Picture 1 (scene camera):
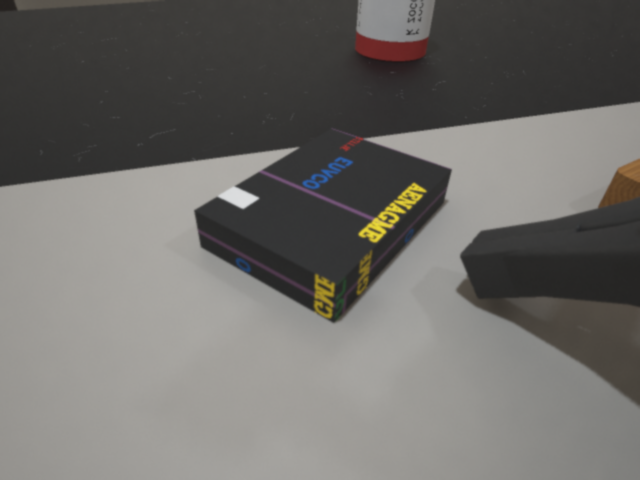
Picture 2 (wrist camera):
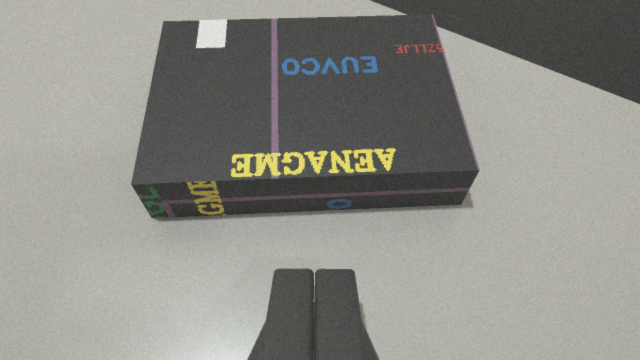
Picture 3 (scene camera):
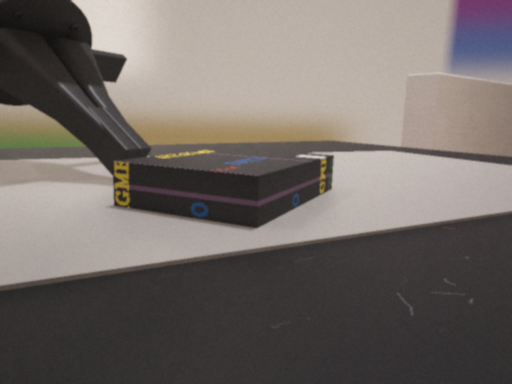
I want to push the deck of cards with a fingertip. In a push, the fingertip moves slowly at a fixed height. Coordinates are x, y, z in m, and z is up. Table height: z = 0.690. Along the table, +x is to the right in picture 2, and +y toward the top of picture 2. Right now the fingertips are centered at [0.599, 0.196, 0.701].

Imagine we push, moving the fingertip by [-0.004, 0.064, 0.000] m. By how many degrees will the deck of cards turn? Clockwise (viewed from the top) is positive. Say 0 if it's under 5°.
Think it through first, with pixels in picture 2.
The push goes from [314, 301] to [302, 99].
In picture 2, it goes mostly up.
The center of mass is at [303, 107]. Projected to the push's height, it's at [303, 102].
The push's line passes through the center of mass.
Pushing up, through the center of mass, slides it with almost no turn.
Answer: 0
